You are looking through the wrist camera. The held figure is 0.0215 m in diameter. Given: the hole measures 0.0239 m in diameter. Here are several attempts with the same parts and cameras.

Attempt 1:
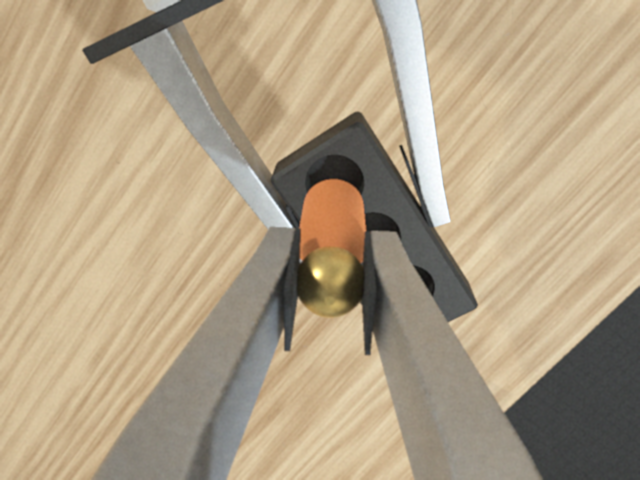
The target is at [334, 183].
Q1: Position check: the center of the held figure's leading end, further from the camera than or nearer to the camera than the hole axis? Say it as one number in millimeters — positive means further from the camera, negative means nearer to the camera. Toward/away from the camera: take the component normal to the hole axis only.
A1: -0.1
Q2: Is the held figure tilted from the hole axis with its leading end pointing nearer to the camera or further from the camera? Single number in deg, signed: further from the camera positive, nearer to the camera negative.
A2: 0

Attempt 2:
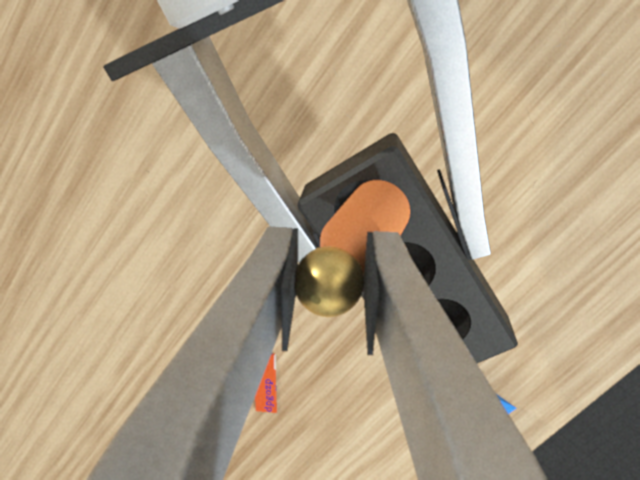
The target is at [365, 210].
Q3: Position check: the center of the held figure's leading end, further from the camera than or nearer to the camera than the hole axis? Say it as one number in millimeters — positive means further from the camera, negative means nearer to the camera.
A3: -4.9
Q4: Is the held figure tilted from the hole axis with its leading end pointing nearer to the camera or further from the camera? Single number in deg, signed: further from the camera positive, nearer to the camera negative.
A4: -1

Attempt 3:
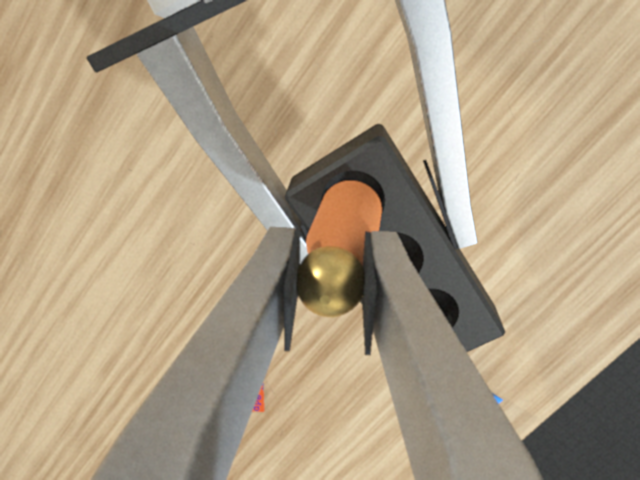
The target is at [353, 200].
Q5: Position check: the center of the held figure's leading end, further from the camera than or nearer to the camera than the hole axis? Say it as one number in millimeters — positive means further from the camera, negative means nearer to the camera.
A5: -0.6
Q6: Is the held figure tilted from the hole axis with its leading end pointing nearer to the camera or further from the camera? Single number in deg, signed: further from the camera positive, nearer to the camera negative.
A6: 0

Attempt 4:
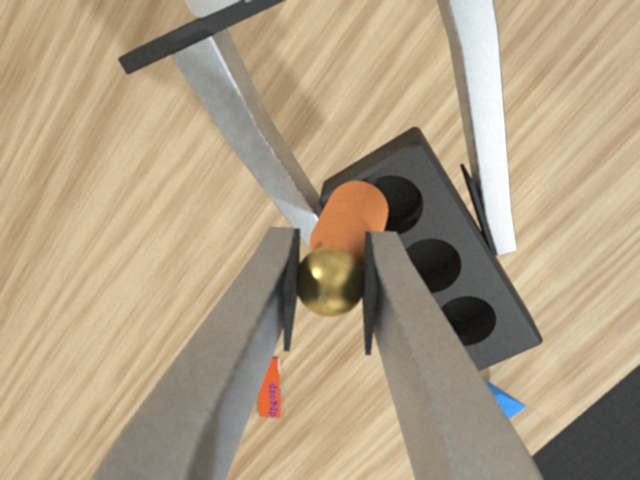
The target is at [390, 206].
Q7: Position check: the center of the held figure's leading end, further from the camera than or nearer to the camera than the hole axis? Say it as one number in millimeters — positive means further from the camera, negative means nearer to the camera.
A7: -1.2
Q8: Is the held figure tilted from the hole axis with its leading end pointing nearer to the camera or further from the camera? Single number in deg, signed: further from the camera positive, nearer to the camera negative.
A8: 1

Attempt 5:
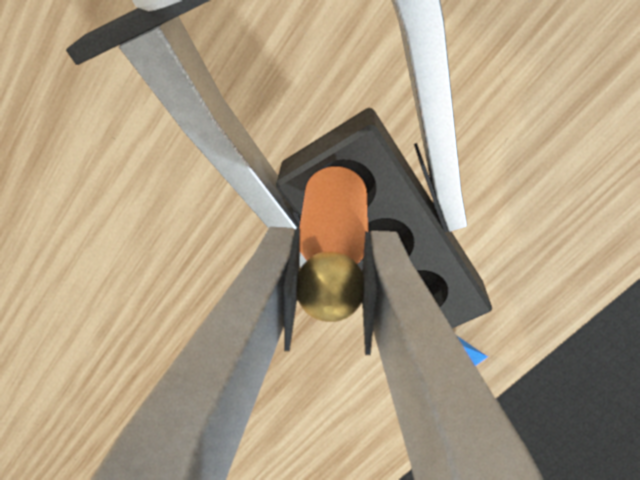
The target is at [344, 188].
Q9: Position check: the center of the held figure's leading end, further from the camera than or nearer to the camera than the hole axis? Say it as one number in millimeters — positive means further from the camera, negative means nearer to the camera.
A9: -3.5
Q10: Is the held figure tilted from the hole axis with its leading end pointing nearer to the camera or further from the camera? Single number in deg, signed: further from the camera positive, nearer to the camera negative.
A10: -1

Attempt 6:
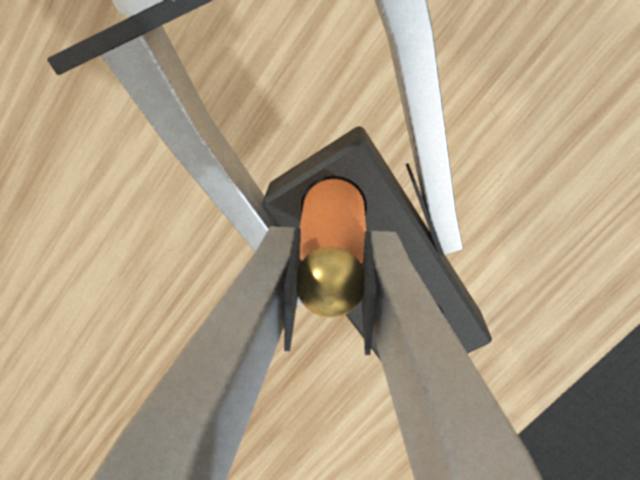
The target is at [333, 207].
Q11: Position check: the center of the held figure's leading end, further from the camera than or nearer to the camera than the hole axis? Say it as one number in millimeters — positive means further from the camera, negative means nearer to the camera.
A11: 0.0
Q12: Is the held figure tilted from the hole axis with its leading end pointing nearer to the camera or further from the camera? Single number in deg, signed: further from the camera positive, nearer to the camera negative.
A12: 0

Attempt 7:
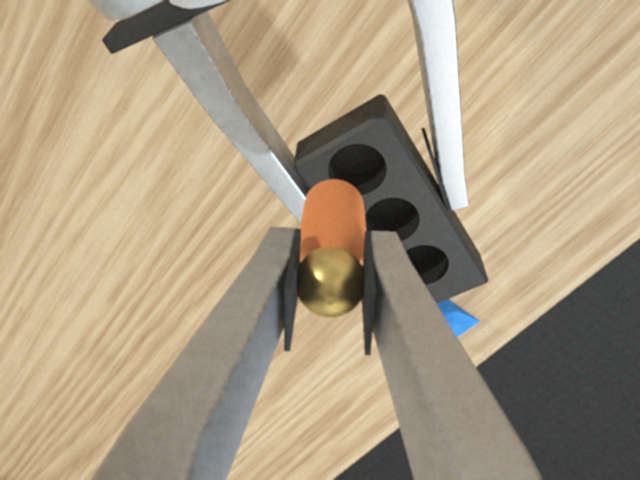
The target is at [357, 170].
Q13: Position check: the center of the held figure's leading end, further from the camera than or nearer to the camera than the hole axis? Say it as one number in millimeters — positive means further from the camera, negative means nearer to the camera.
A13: -2.0
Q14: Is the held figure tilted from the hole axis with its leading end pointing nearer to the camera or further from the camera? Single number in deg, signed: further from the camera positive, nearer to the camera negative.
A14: 11
